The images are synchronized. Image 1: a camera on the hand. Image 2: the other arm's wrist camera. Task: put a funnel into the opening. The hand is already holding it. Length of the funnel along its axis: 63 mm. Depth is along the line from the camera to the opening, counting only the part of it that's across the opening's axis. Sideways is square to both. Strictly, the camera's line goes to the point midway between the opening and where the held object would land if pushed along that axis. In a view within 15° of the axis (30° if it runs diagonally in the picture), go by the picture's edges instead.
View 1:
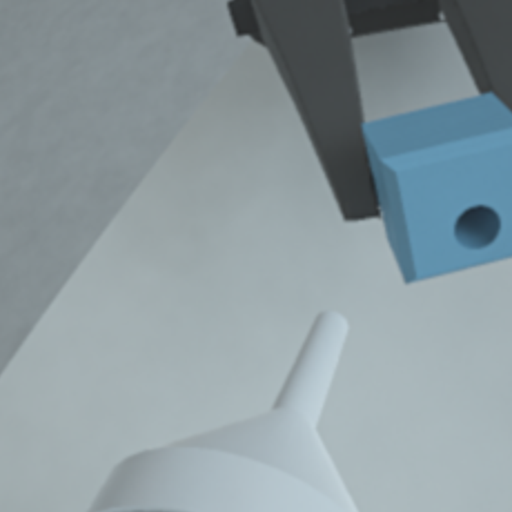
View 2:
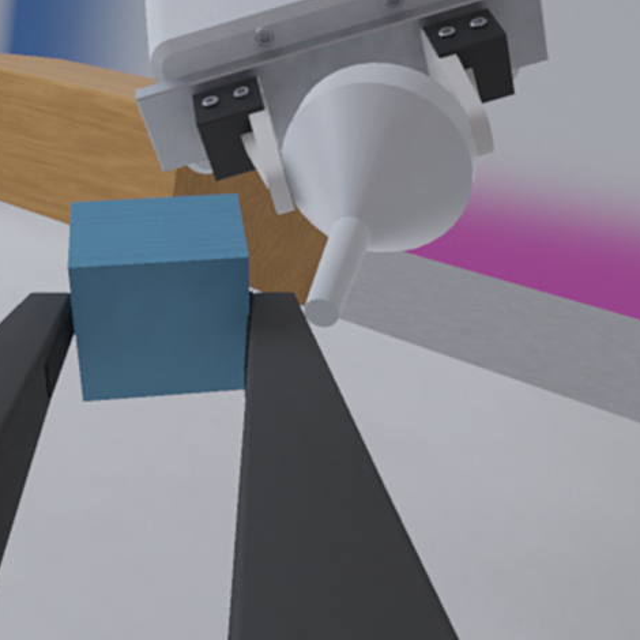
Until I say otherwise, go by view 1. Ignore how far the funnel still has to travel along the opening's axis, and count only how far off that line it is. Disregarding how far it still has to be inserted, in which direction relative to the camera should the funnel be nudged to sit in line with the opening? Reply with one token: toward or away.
toward

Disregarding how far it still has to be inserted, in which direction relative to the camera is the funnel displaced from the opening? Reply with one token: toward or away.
away

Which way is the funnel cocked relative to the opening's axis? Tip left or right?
right

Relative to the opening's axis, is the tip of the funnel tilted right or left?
right
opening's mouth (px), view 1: (477, 227)
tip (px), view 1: (331, 324)
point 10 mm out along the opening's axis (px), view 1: (494, 254)
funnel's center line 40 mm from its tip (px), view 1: (265, 484)
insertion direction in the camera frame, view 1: [-0.02, -0.59, 0.81]
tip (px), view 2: (321, 313)
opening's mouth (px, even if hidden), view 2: (150, 275)
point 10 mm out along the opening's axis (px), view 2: (148, 242)
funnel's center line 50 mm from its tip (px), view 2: (372, 177)
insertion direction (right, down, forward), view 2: [0.13, 0.56, -0.82]
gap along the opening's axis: 1 mm
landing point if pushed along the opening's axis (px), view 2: (322, 317)
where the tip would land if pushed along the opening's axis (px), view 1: (330, 320)

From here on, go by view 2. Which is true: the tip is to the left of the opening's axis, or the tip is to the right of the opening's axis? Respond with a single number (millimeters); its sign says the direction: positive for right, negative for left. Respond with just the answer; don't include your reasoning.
29

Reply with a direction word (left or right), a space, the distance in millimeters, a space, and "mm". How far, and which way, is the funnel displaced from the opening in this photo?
right 29 mm
